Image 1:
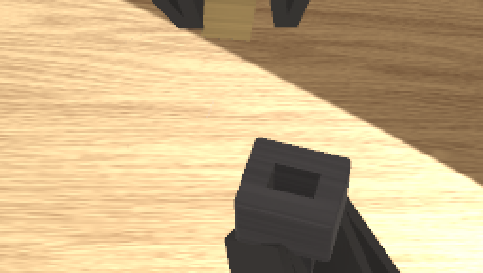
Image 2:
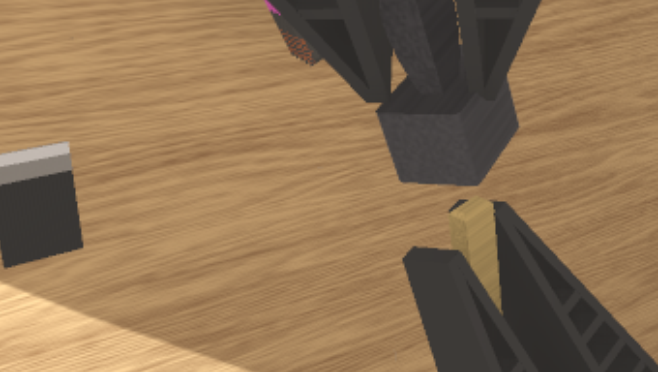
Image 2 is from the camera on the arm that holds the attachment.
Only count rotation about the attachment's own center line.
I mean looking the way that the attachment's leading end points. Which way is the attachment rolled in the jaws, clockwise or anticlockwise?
Clockwise

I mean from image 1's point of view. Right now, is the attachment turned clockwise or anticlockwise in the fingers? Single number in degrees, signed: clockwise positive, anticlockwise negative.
-22

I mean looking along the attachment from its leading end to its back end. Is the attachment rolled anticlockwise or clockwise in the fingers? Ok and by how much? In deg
Anticlockwise, 22°

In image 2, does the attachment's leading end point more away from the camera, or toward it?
Away
